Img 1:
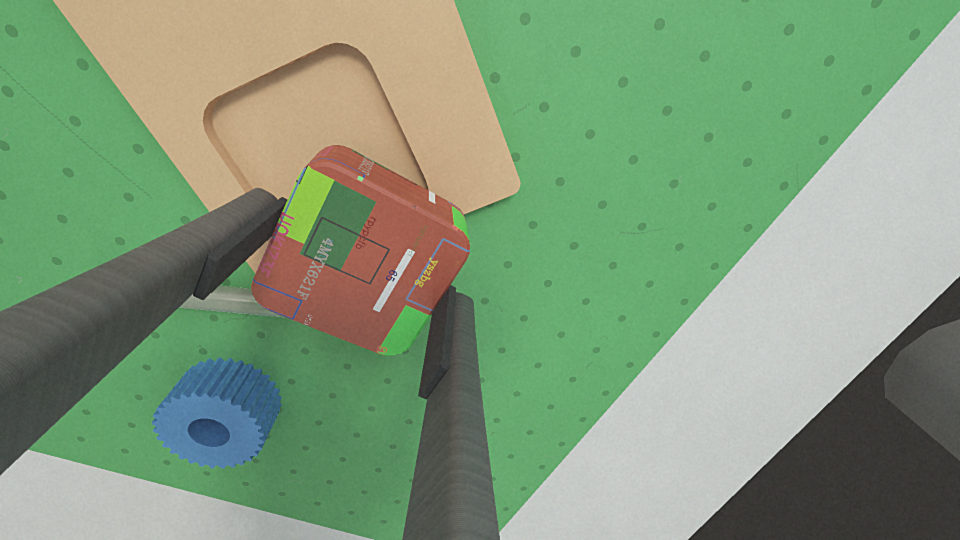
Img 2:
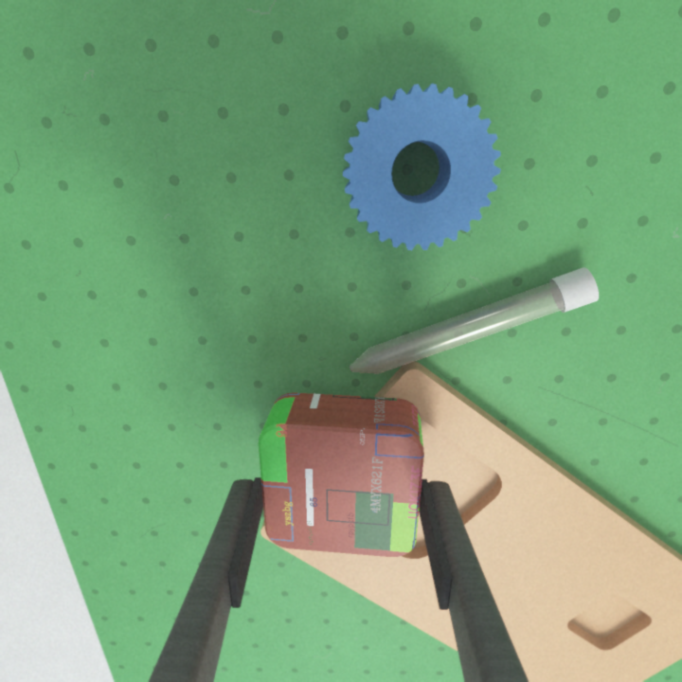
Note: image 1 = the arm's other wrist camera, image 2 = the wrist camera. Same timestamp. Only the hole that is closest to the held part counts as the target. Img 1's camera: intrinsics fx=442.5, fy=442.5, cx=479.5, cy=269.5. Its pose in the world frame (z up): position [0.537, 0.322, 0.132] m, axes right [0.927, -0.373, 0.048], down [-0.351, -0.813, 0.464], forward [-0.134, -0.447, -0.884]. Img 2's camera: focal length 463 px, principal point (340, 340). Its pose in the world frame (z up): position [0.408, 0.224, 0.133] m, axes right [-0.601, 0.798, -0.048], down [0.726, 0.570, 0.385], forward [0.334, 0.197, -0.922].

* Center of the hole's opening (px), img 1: (321, 160)
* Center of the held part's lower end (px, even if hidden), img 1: (369, 241)
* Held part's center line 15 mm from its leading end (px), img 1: (363, 263)
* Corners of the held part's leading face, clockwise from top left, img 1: (327, 138), (470, 215), (402, 323), (269, 268)
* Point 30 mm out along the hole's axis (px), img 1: (286, 192)
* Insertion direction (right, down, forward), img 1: [-0.05, -0.46, 0.88]
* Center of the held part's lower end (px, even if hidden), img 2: (345, 455)
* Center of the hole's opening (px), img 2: (408, 491)
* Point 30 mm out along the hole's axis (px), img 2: (417, 560)
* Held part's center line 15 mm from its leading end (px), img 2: (341, 485)
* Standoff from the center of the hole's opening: 0.16 cm
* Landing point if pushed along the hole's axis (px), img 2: (345, 452)
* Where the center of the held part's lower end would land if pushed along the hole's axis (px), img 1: (370, 239)
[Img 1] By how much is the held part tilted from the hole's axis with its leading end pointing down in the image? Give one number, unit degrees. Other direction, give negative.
-1
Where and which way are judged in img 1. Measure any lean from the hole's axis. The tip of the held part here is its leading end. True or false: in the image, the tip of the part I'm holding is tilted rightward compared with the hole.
False
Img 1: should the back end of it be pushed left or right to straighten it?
left
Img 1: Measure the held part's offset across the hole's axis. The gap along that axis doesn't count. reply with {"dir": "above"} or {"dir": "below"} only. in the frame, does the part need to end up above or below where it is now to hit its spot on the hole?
{"dir": "above"}
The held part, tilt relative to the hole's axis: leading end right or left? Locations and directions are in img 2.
Right
